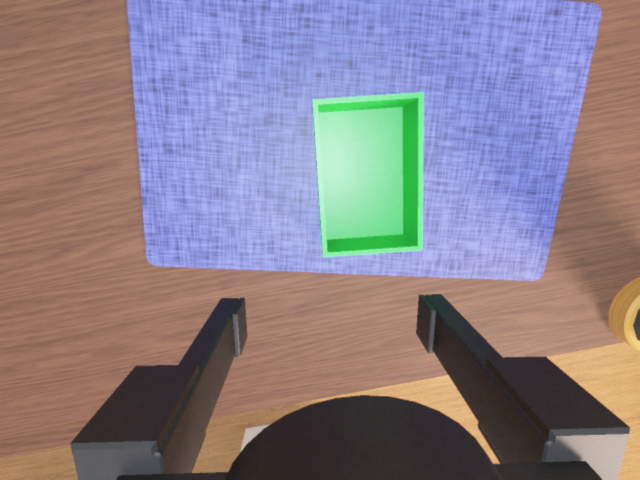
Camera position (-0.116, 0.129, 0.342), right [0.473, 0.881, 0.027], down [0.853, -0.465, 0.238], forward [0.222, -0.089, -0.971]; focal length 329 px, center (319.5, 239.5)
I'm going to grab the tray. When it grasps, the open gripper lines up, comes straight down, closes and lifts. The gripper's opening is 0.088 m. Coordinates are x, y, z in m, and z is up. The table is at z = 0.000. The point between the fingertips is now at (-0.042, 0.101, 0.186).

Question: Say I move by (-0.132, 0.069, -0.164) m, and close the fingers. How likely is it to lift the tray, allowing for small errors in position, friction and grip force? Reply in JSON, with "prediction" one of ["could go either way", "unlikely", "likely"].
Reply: {"prediction": "unlikely"}

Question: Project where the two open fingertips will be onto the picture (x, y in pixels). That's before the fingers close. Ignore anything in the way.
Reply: (270, 78) and (369, 78)

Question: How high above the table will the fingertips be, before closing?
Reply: 0.022 m

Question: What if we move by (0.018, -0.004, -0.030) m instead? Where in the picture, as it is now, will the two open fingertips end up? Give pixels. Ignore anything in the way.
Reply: (264, 320) and (407, 317)

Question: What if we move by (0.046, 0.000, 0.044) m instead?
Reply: (284, 456) and (494, 450)

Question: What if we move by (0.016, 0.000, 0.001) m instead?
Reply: (262, 342) and (429, 338)

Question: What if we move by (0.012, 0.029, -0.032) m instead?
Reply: (308, 287) and (451, 285)
